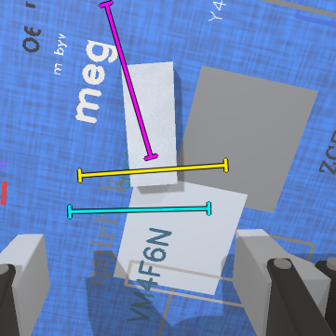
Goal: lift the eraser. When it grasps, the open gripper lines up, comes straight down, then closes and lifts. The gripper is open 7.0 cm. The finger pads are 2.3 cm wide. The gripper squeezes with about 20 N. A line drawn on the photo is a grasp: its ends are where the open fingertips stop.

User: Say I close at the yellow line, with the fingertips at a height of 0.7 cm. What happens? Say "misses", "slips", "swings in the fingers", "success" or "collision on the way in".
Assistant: success
